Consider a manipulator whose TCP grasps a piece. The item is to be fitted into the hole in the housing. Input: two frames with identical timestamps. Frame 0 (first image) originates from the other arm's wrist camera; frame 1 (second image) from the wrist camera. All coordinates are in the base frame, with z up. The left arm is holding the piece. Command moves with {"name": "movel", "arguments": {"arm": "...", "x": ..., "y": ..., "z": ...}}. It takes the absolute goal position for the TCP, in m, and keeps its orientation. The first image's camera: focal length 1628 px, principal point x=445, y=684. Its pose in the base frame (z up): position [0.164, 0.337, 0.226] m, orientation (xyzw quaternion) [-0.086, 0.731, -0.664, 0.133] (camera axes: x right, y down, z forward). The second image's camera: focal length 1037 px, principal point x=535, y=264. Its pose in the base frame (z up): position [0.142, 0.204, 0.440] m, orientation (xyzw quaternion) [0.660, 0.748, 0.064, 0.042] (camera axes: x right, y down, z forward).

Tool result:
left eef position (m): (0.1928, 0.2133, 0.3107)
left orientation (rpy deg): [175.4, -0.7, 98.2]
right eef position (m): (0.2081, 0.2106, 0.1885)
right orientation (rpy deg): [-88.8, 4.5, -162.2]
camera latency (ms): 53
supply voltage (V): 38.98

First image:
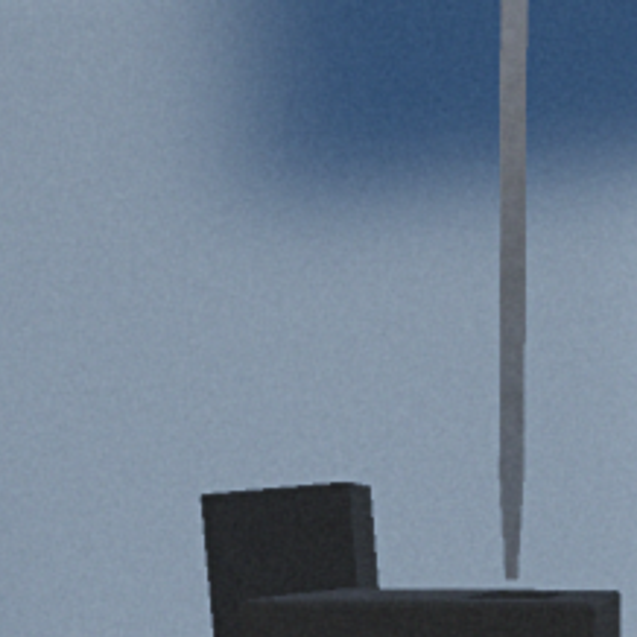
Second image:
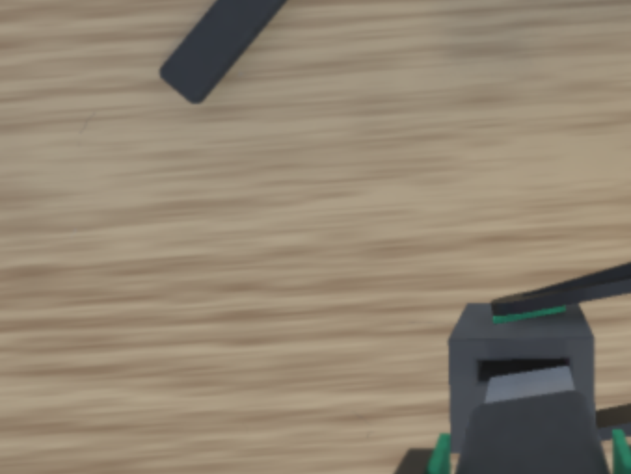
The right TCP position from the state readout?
(0.2081, 0.2106, 0.1885)

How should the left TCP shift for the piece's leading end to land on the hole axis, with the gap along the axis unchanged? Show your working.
Now at (0.1928, 0.2133, 0.3107)
Move by (-0.0003, -0.0015, -0.0001)
x: 0.1928 - 0.0003 = 0.1925
y: 0.2133 - 0.0015 = 0.2118
z: 0.3107 - 0.0001 = 0.3106
Answer: {"name": "movel", "arguments": {"arm": "left", "x": 0.1925, "y": 0.2118, "z": 0.3106}}
